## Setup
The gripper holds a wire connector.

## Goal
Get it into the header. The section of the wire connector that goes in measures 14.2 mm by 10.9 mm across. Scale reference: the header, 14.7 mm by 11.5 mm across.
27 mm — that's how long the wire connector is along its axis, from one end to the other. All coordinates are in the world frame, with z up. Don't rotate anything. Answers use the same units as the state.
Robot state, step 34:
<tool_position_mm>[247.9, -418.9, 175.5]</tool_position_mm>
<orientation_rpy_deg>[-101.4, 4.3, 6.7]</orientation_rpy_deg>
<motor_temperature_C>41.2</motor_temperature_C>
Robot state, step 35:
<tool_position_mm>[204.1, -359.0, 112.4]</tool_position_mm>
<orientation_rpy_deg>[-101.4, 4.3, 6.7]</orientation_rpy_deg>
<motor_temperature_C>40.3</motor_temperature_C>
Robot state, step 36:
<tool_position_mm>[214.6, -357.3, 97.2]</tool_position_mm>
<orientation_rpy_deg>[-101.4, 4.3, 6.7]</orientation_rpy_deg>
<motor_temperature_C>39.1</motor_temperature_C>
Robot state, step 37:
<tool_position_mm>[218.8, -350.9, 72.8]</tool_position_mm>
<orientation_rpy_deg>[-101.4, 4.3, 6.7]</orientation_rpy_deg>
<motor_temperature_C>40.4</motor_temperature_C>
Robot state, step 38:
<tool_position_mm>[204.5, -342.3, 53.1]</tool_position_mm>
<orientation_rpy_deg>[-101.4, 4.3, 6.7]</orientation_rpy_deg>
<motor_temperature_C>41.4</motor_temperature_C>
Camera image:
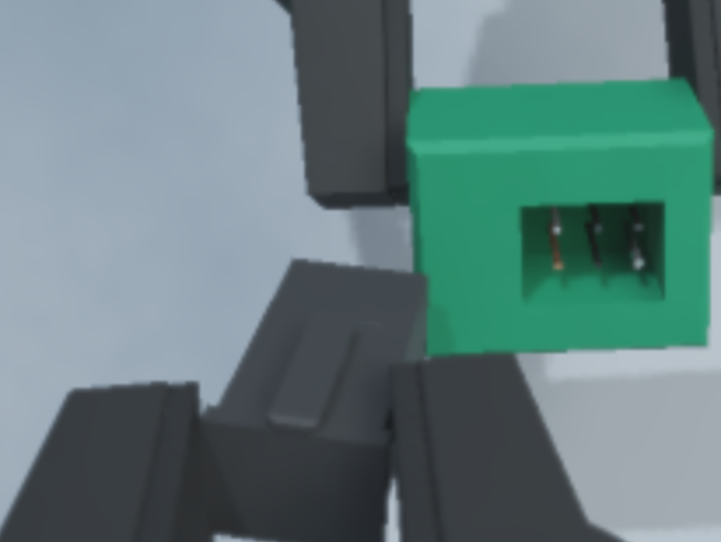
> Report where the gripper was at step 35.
[204.1, -359.0, 112.4]

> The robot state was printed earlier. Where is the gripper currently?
[204.5, -342.3, 53.1]
